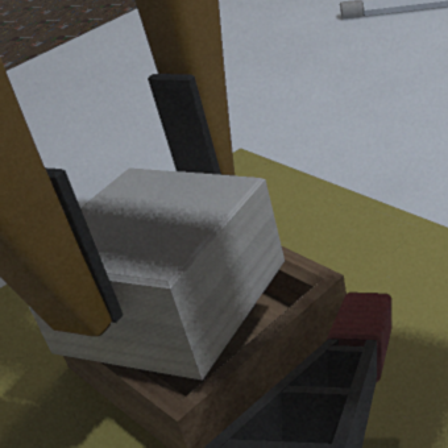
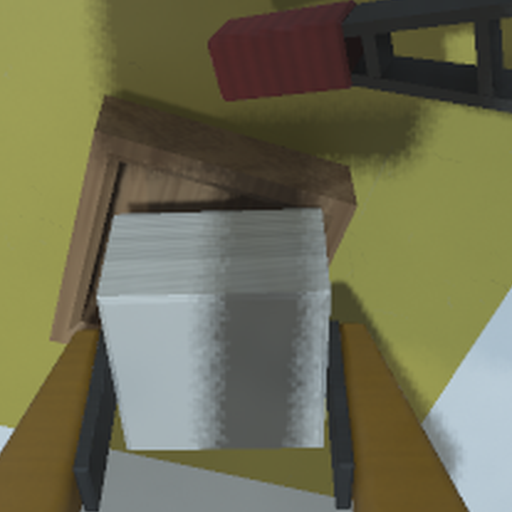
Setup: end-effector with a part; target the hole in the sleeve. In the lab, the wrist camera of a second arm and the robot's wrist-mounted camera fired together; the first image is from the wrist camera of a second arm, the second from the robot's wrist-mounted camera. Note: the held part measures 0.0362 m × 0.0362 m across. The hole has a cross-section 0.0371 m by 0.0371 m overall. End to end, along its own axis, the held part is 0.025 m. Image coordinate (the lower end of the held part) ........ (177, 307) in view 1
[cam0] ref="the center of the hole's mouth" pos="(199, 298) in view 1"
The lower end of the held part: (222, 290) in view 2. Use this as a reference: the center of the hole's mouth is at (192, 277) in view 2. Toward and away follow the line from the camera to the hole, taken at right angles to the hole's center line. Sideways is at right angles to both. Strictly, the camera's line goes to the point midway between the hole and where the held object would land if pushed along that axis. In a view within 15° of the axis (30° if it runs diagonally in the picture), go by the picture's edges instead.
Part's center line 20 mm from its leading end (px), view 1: (152, 235)
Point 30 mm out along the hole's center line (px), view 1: (167, 191)
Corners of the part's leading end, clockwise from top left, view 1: (158, 251), (280, 265), (201, 378), (60, 353)
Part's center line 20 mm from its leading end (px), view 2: (219, 362)
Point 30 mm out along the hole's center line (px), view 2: (185, 383)
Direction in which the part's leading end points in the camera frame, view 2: [0.02, -0.70, 0.72]
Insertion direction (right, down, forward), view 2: [0.01, -0.67, 0.74]
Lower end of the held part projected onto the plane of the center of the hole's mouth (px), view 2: (223, 283)
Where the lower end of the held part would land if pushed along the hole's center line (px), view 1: (179, 314)
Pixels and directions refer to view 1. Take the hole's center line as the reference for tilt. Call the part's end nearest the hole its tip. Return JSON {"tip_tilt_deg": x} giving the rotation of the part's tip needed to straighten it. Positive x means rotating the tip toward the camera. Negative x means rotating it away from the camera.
{"tip_tilt_deg": -2}
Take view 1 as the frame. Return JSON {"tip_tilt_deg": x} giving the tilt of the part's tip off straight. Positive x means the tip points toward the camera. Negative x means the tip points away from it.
{"tip_tilt_deg": 2}
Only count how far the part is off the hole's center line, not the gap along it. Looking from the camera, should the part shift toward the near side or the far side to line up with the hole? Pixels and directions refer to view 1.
Far side
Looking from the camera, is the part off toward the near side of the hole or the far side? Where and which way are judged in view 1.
Near side
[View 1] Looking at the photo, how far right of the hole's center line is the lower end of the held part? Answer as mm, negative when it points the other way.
-5.0
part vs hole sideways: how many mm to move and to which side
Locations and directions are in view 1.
5.0 mm, right
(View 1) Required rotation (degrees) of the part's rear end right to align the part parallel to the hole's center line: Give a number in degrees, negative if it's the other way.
1
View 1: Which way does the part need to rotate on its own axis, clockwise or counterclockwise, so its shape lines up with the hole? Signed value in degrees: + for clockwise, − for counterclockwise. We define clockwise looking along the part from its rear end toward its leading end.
20
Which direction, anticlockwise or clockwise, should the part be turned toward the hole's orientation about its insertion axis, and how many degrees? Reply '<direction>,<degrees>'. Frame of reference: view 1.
clockwise,20
